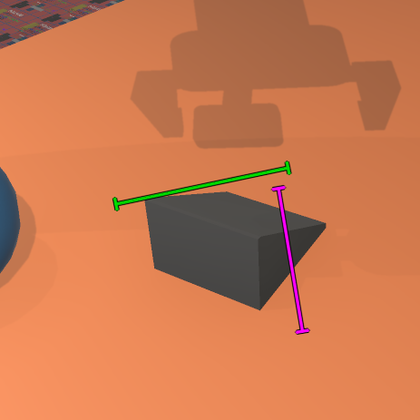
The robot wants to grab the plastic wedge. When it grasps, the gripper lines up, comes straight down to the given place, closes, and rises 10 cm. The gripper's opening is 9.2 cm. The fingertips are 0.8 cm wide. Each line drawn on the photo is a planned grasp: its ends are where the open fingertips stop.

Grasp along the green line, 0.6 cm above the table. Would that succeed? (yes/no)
no
